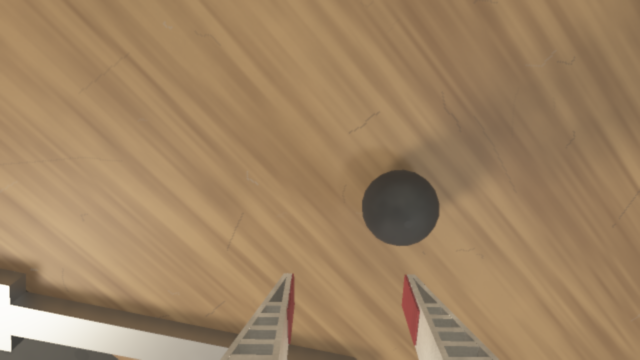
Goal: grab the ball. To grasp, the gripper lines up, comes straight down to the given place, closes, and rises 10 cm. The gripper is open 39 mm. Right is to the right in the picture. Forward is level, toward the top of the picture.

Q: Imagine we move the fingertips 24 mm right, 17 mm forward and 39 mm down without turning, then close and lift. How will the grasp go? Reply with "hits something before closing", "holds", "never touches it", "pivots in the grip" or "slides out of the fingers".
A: holds

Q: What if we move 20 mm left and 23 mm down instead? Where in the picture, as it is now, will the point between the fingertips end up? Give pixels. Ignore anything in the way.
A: (297, 255)

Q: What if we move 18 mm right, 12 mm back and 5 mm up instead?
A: (400, 326)
